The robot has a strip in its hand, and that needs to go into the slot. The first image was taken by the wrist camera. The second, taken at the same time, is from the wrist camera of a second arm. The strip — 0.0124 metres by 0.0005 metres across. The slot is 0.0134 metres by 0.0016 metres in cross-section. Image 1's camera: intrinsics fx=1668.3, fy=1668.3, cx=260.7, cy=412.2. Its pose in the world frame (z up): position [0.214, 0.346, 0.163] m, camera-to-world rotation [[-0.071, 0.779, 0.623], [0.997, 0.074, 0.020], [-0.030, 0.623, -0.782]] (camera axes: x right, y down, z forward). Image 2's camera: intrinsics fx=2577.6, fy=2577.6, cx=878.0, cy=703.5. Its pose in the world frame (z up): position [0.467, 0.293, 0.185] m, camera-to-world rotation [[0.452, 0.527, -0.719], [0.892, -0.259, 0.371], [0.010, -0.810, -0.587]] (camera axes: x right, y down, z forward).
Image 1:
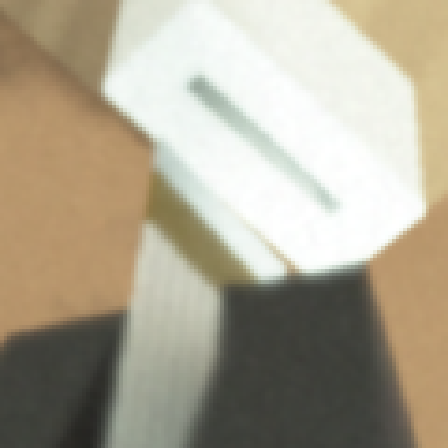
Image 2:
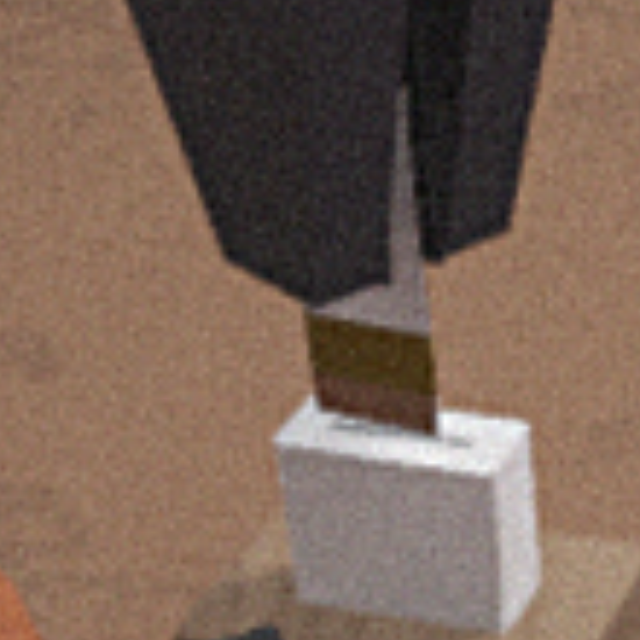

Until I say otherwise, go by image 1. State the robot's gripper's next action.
Roll the strip 6° anticlockwise, as seen from its back end. Move the strip 0.003 m to the right and 0.003 m toward the viewer. Then slide it straight in.

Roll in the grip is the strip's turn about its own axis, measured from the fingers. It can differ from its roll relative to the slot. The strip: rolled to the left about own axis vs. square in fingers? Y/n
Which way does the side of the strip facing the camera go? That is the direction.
Yes

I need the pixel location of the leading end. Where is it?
(222, 205)

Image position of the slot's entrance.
(266, 150)

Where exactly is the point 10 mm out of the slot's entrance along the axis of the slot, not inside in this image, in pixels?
(262, 233)

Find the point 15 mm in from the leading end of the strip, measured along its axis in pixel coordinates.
(209, 343)

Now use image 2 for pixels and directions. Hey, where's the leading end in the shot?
(379, 423)

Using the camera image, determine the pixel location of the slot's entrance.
(401, 433)

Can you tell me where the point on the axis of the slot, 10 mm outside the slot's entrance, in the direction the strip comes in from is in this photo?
(390, 333)

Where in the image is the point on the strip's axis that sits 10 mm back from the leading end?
(367, 322)

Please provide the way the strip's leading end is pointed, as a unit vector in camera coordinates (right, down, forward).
[-0.01, 0.81, 0.59]

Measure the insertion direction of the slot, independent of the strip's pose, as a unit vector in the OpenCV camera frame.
[-0.01, 0.81, 0.59]

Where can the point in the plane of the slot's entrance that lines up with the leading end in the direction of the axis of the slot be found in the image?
(382, 452)

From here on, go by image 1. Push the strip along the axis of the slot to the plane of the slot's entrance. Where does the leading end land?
(224, 181)
